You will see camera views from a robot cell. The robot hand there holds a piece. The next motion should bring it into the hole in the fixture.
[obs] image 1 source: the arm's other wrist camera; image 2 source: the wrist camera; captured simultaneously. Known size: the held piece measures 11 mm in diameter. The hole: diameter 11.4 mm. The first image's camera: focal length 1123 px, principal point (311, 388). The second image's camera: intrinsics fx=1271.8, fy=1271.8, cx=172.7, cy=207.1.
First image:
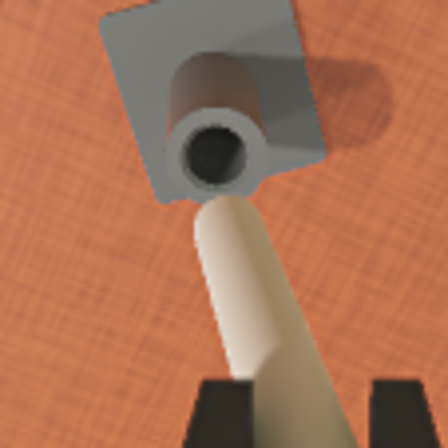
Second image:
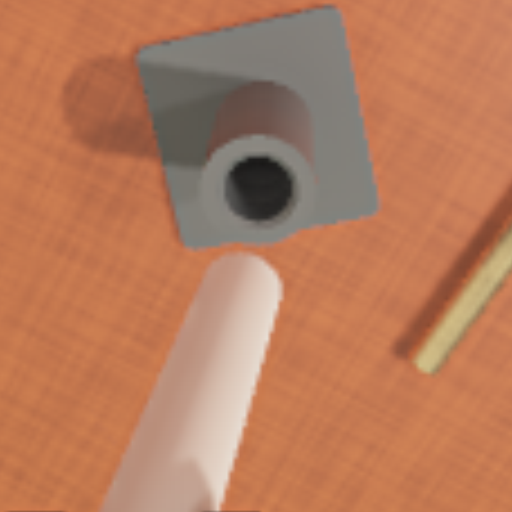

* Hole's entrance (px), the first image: (217, 158)
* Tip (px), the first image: (228, 228)
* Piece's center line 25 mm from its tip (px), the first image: (252, 297)
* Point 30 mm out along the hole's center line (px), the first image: (220, 221)
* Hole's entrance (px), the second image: (257, 191)
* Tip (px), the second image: (241, 289)
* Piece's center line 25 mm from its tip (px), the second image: (211, 372)
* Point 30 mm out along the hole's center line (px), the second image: (251, 257)
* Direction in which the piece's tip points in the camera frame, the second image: [0.19, -0.34, 0.92]
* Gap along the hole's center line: 37 mm
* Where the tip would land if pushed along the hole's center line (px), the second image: (250, 202)
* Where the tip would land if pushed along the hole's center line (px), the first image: (222, 148)
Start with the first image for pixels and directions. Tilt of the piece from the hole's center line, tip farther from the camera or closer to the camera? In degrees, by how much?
1° farther
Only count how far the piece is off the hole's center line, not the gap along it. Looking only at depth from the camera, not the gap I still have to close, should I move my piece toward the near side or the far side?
Toward the far side.
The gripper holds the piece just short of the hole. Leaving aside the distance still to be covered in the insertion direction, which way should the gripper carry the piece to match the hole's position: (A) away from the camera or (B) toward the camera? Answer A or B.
A
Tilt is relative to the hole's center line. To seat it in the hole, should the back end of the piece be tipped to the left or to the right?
left
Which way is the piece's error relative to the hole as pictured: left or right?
Right
